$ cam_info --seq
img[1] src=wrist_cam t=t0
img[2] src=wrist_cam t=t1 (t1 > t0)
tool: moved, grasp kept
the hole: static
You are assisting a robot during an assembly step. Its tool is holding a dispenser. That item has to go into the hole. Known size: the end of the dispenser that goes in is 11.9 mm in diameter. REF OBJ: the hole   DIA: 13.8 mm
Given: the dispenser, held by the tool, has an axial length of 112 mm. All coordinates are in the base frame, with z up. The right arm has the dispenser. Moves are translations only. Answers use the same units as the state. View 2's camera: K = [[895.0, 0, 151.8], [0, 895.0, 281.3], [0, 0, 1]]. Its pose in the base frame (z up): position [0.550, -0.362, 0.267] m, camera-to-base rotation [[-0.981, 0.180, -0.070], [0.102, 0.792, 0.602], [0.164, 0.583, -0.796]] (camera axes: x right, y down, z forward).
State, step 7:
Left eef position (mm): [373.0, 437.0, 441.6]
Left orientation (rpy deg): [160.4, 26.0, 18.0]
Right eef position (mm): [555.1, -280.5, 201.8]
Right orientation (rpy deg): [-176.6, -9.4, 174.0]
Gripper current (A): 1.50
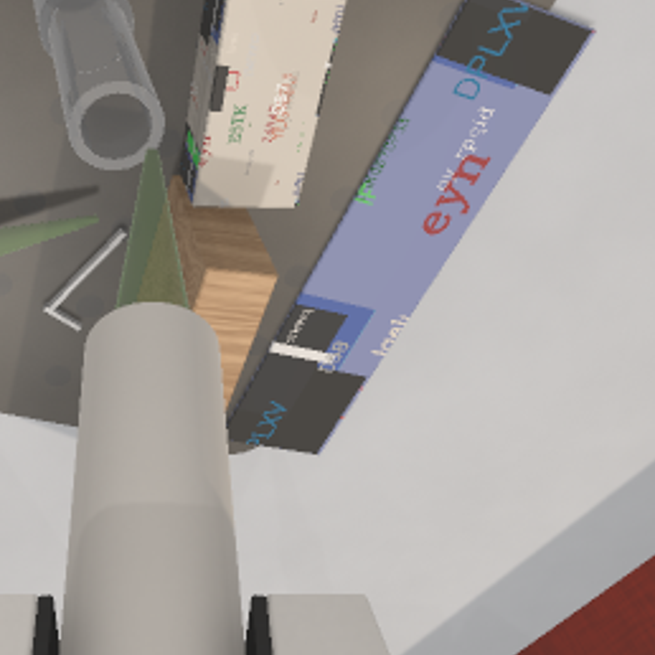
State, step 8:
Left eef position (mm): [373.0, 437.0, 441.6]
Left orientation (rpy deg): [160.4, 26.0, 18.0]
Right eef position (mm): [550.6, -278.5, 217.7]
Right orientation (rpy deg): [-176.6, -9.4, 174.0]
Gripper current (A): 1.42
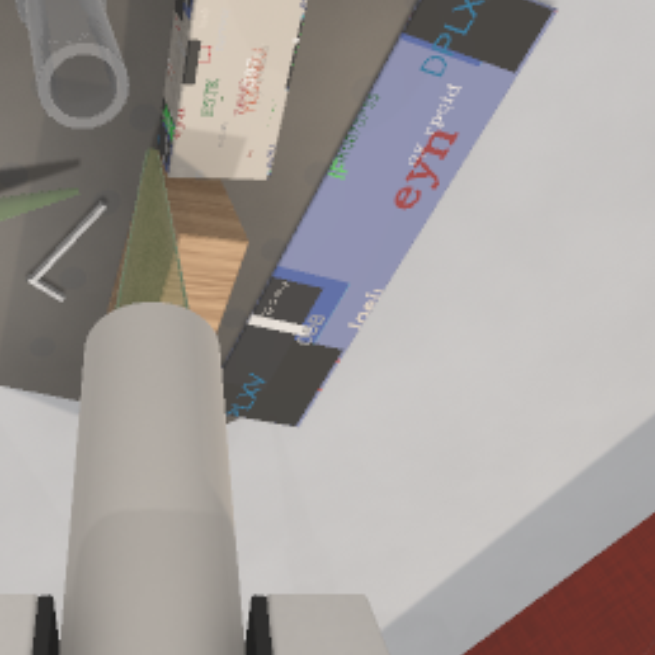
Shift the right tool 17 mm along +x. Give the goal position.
[567.6, -278.5, 217.7]
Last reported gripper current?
1.42 A
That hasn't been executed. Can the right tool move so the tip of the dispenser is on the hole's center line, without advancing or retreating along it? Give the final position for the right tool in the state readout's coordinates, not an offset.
[559.7, -279.5, 217.7]
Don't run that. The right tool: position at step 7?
[555.1, -280.5, 201.8]
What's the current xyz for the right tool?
[550.6, -278.5, 217.7]
